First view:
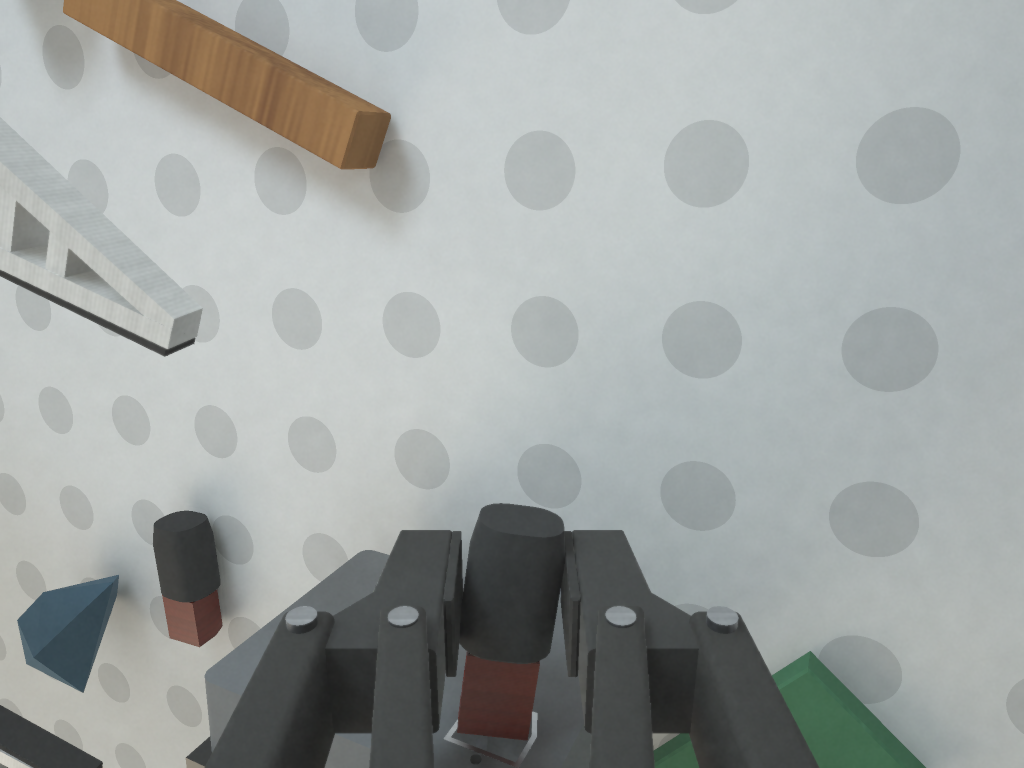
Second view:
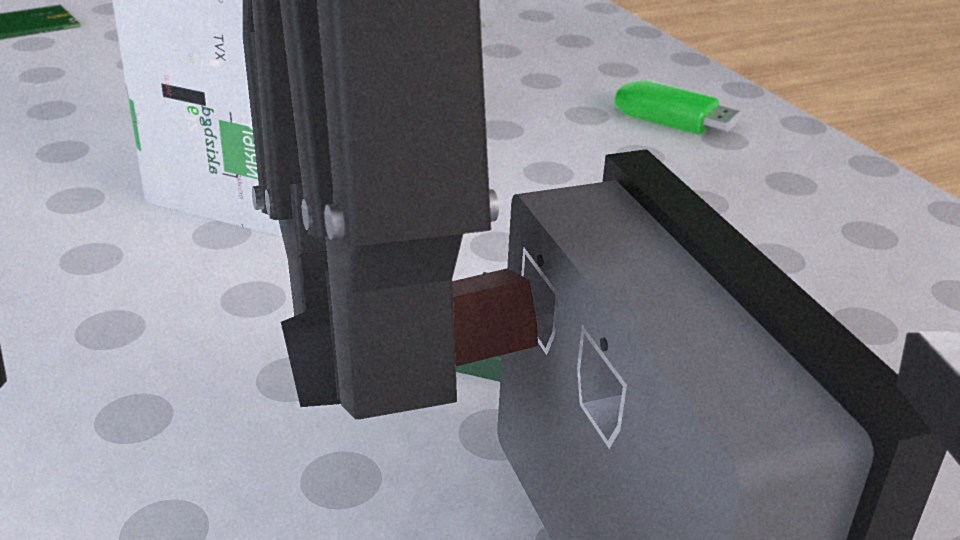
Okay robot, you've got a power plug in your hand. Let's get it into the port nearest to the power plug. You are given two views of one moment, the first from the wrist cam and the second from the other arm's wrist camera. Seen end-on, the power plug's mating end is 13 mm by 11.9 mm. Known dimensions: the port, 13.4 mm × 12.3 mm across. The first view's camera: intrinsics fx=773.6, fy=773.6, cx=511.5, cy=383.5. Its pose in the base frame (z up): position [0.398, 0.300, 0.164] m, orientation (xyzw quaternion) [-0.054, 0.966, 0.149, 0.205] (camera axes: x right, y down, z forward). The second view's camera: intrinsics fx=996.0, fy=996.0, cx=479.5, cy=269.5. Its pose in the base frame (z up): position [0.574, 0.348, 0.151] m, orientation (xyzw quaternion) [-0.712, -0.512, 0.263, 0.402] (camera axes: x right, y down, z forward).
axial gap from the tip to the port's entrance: 2.8 mm

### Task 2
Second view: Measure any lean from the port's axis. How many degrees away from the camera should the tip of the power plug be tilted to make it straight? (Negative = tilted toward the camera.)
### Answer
6.2°

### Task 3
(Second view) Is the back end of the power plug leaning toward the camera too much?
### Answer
No

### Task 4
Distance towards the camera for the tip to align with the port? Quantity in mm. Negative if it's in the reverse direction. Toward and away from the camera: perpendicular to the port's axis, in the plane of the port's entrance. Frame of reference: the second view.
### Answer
-0.9

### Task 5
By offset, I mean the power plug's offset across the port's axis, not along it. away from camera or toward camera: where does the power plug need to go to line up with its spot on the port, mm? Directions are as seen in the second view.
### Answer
away from camera, 0.9 mm
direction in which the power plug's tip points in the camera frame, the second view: [0.95, -0.22, 0.20]
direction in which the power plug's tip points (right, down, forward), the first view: [-0.13, 0.96, 0.23]
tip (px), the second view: [524, 306]
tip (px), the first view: [492, 716]
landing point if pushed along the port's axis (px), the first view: [492, 728]
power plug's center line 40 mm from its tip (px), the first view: [521, 521]
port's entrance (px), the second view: [537, 304]
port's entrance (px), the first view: [497, 727]
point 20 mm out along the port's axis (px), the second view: [426, 323]
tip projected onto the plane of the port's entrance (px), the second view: [539, 304]
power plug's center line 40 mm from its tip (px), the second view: [292, 363]
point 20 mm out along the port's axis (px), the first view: [501, 639]

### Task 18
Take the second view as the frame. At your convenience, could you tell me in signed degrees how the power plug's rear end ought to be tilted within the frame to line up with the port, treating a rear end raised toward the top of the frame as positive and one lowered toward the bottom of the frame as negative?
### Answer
+3.5°

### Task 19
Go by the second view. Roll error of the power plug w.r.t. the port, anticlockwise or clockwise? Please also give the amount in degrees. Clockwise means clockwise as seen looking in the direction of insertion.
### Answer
anticlockwise, 24.4°

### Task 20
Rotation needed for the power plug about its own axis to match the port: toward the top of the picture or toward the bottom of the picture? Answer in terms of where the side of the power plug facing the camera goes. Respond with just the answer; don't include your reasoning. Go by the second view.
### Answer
down

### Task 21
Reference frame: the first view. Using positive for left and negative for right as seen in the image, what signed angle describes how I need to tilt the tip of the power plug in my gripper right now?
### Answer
-5.2°

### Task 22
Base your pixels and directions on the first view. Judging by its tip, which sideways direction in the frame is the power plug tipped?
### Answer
Left
